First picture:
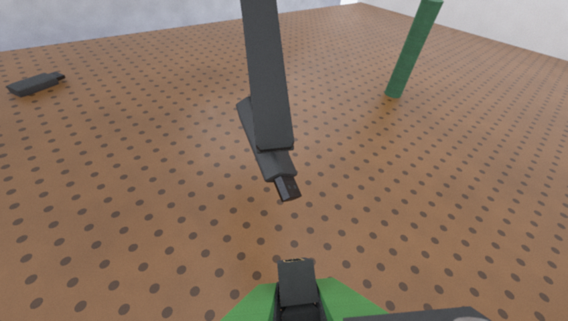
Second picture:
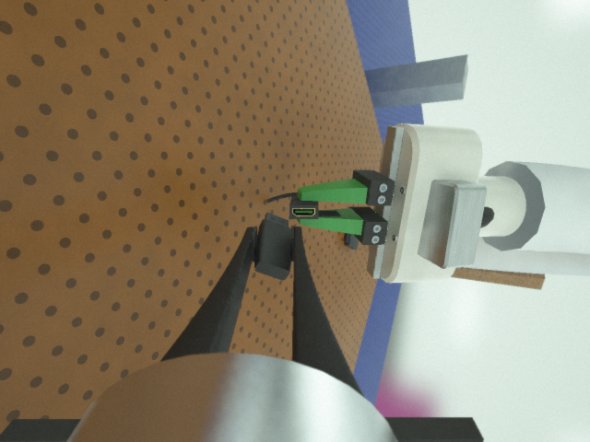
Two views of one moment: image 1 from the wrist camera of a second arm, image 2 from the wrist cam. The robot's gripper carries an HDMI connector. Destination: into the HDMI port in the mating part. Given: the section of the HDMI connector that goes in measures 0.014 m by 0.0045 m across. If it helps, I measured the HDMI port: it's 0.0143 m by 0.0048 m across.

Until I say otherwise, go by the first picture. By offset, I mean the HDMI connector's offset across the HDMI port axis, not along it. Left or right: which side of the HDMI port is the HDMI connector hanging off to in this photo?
right
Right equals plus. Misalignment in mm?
2 mm
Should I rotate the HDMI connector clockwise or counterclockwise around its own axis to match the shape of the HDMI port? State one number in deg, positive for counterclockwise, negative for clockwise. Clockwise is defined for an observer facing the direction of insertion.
27
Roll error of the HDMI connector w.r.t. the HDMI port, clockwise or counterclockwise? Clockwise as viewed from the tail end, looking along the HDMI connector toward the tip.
Clockwise
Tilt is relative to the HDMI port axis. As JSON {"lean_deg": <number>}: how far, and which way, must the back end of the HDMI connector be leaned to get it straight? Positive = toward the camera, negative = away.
{"lean_deg": -5}
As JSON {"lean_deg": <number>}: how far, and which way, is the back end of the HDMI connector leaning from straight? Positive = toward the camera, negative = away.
{"lean_deg": 5}
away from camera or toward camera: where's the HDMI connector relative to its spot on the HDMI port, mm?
away from camera, 16 mm
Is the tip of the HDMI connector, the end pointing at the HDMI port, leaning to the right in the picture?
Yes
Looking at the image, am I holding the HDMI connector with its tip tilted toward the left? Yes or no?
No
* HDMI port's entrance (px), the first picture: x=292, y=260
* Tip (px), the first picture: x=291, y=199
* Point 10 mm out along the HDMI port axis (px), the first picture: x=289, y=225
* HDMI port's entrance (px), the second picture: x=303, y=212
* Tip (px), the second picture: x=276, y=218
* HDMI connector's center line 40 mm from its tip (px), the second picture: x=272, y=266
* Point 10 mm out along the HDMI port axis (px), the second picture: x=303, y=217
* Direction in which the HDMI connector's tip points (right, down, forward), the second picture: [0.00, -0.61, 0.79]
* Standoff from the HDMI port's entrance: 21 mm
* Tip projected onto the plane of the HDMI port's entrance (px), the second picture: x=279, y=207
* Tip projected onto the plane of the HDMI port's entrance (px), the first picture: x=298, y=257
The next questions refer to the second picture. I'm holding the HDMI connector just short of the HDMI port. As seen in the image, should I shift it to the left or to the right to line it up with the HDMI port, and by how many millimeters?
To the right, 16 mm
